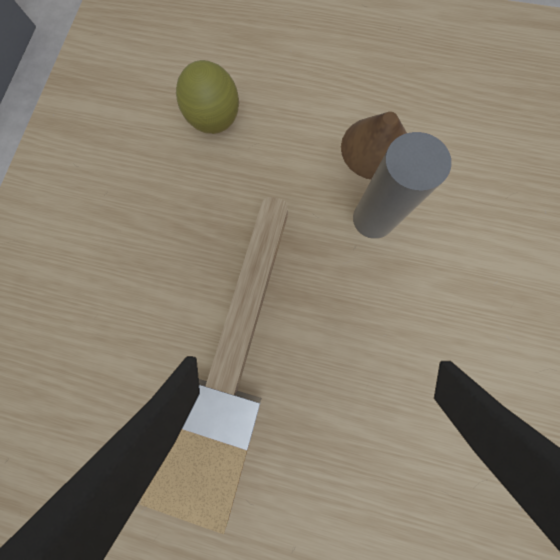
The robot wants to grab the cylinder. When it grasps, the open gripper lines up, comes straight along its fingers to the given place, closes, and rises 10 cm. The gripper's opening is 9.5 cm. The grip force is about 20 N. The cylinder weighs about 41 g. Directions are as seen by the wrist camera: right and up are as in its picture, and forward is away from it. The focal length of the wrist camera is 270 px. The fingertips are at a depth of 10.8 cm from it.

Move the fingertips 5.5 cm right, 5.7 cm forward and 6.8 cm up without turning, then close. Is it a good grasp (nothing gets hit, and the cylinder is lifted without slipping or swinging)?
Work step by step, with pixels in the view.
Open fingertips: (314, 232) and (471, 232)
Their height above the table: 2.1 cm
Way in: clear.
The fingers overlap it by 1.1 cm from their tips.
They only catch its edge, so the first finger pushes it aside.
Answer: No.

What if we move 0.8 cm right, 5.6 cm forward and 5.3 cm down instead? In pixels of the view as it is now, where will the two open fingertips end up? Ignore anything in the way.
(239, 430) and (396, 434)

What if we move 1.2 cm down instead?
(198, 404) and (436, 409)

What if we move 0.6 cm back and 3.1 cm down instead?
(193, 462) and (446, 470)

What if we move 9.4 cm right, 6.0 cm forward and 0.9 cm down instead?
(377, 356) and (533, 359)

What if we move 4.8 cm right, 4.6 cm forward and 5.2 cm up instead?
(306, 258) and (475, 258)

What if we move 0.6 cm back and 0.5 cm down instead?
(193, 395) and (446, 400)

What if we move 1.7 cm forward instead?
(209, 363) and (414, 366)

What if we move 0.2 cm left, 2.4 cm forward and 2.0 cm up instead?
(209, 319) and (404, 321)
